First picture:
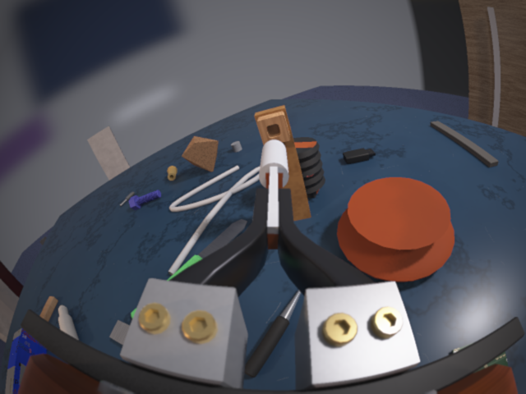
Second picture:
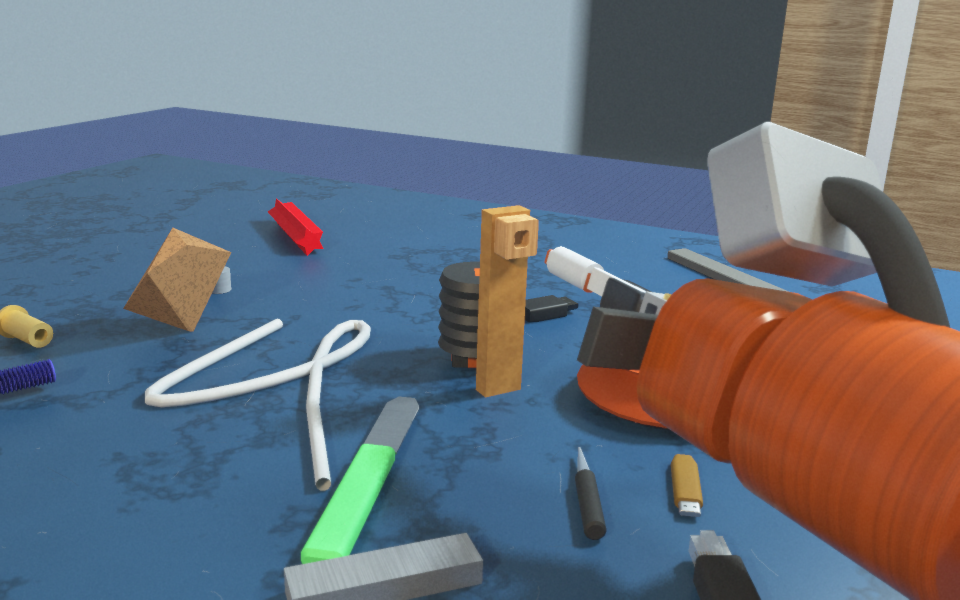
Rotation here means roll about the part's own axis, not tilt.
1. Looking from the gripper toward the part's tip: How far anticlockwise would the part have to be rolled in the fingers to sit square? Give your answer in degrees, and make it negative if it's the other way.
0
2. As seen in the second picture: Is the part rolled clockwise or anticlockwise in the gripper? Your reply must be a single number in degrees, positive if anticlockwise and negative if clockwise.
0
